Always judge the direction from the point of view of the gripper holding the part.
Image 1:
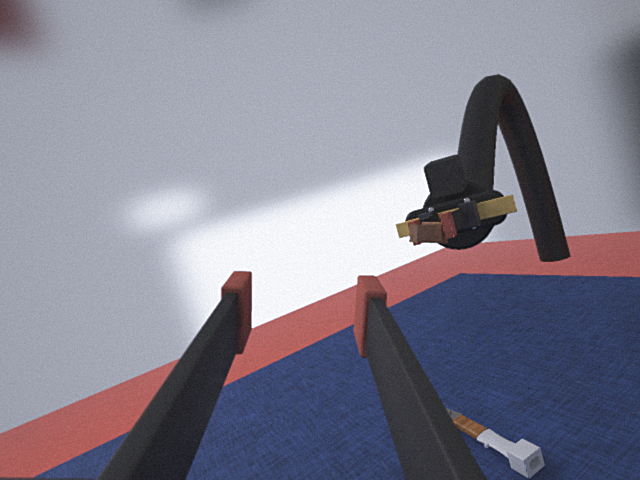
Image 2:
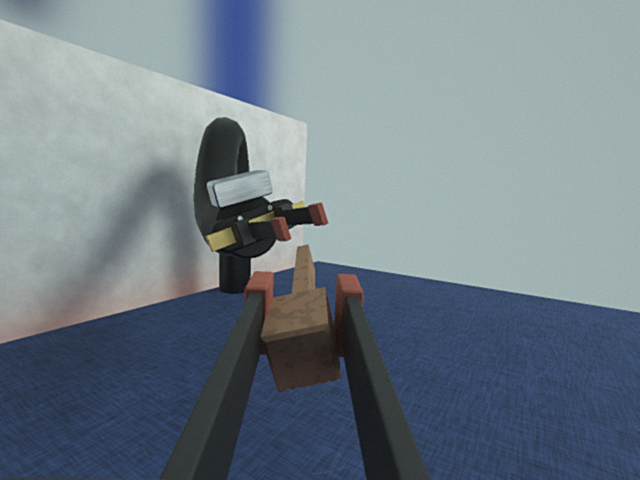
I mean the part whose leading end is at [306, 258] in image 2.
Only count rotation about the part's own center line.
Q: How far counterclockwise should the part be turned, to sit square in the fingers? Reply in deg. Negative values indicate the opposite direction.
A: -15
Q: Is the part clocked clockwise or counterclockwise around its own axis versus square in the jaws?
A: Counterclockwise
